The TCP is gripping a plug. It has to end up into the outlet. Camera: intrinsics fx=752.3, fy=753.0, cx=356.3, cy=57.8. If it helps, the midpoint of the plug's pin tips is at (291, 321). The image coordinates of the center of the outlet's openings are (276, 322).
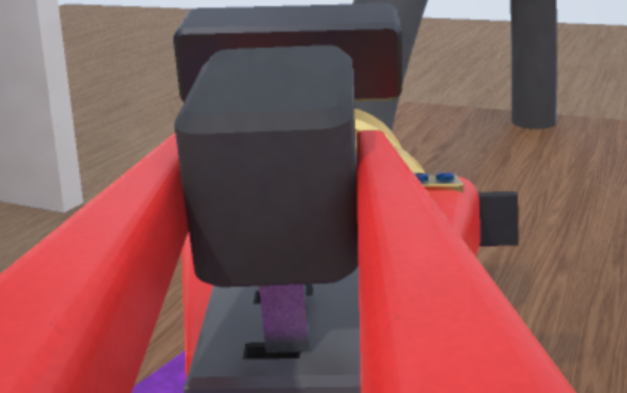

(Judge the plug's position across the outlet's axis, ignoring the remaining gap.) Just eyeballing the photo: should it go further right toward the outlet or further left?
It should go further left.

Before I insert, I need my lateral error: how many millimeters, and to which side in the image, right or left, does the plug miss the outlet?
2.3 mm, right

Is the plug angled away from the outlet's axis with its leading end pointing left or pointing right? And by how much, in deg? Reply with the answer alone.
Right, 2°

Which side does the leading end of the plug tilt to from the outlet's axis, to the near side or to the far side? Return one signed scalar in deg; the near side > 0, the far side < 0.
-1

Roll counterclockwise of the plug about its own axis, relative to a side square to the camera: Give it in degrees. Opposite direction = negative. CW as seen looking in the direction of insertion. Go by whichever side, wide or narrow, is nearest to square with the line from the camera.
-7
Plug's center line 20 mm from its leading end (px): (281, 209)
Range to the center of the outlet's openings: 12.5 cm

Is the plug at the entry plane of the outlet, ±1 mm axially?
Yes
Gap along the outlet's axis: 0.4 mm
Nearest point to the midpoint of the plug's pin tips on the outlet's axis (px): (276, 320)
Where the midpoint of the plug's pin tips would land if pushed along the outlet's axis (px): (291, 323)
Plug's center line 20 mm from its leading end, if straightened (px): (285, 207)
